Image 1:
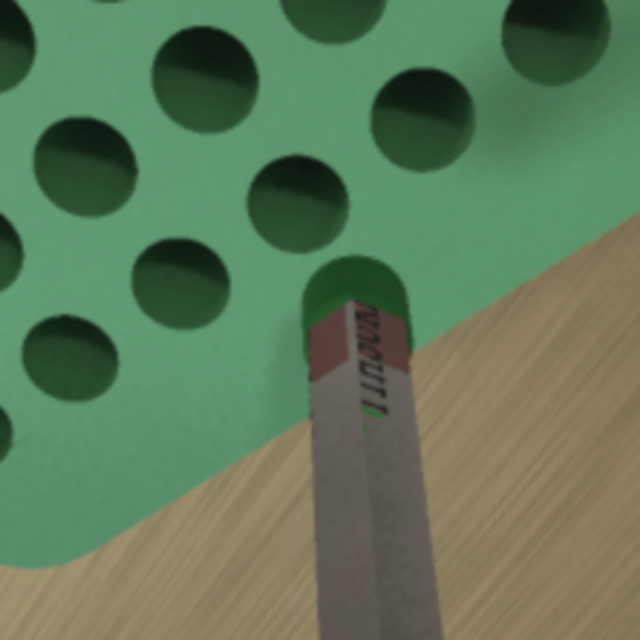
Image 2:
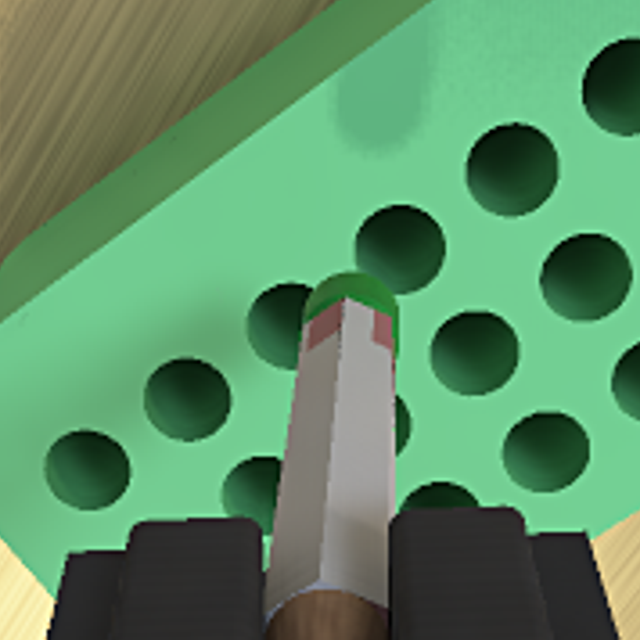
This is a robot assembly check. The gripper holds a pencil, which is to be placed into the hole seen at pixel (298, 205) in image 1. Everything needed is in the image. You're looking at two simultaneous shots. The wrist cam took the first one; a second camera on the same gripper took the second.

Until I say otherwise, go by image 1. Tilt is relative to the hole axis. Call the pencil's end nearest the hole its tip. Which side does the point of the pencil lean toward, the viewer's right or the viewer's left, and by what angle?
The viewer's left, 2.4°
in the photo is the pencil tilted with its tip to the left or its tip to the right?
left
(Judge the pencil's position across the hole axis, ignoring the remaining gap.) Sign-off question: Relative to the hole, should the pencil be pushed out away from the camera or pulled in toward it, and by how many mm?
Out away from the camera, 0.9 mm
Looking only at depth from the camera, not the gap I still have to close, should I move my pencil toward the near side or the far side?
Toward the far side.
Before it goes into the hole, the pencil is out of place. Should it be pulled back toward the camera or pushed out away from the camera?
Pushed out
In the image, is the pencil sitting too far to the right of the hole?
Yes
